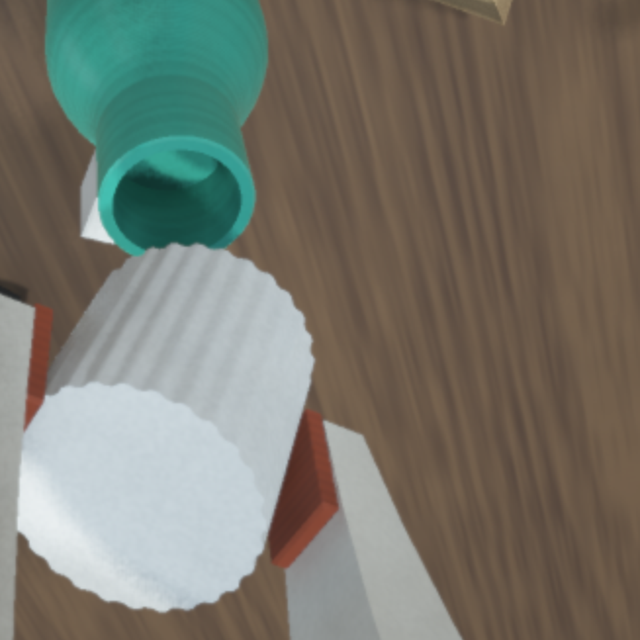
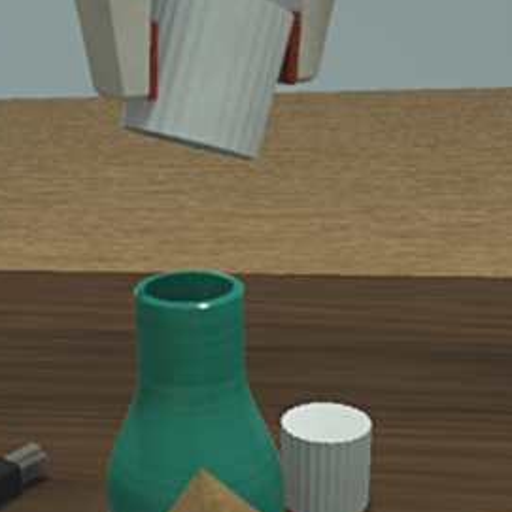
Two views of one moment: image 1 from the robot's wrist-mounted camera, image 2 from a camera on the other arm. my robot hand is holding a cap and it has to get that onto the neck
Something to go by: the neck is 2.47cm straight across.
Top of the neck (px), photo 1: x=177, y=204
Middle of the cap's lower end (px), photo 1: x=200, y=345
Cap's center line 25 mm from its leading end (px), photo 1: x=142, y=470
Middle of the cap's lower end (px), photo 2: x=187, y=143
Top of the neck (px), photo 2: x=188, y=287
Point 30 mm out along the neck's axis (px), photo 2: x=185, y=155
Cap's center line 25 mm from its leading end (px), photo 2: x=217, y=25
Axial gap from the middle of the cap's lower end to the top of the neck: 33 mm
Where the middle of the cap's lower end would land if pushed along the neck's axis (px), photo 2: x=191, y=288
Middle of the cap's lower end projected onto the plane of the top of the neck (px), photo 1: x=180, y=198

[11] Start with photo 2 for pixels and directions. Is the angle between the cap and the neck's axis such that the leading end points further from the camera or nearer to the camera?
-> Nearer

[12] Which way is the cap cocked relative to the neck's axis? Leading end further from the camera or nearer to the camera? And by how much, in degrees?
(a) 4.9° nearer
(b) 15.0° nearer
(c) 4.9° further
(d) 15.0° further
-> b

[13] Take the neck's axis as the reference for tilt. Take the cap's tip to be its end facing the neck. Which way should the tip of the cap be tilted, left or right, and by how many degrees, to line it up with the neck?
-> Right, 16.0 degrees

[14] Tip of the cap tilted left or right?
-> Left

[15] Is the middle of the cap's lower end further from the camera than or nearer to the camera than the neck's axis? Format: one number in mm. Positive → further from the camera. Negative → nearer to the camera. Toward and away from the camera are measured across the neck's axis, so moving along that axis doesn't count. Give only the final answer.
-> -1

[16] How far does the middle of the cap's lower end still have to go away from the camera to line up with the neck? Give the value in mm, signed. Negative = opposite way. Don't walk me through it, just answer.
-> 1
